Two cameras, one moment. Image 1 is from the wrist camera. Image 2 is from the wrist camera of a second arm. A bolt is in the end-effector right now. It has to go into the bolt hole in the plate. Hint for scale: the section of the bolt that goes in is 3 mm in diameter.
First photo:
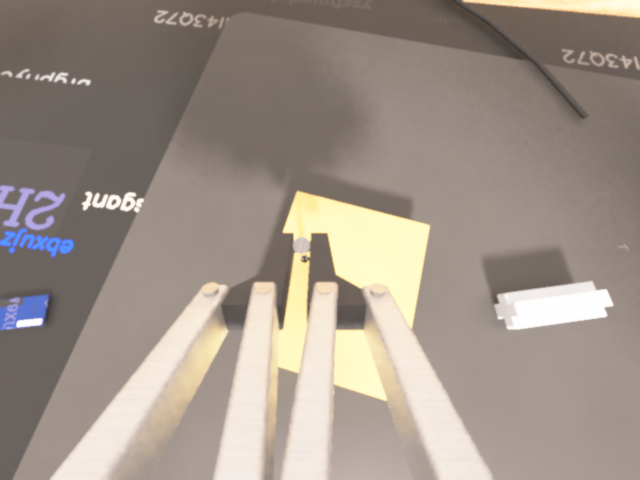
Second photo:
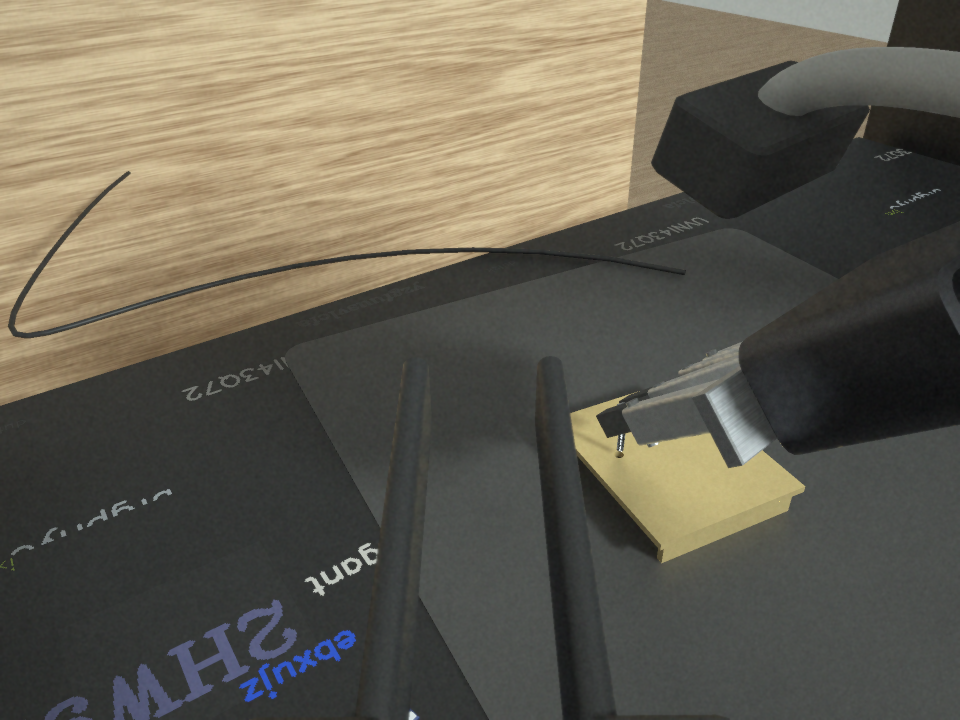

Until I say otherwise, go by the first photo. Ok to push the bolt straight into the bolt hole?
Yes. It's lined up and straight, so slide it straight in.
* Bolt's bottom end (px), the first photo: (304, 257)
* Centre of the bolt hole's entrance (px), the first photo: (304, 258)
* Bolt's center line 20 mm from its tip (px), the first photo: (301, 246)
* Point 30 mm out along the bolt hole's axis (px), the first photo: (300, 240)
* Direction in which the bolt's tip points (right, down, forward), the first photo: [0.00, 0.28, 0.96]
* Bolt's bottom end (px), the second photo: (620, 449)
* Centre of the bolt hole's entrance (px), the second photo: (618, 454)
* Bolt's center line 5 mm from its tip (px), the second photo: (621, 440)
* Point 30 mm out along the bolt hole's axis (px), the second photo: (625, 397)
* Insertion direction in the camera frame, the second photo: [0.02, 0.83, 0.56]
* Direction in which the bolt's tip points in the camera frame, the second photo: [0.01, 0.83, 0.56]
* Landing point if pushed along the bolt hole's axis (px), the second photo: (619, 454)
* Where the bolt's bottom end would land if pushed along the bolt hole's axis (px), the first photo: (304, 259)
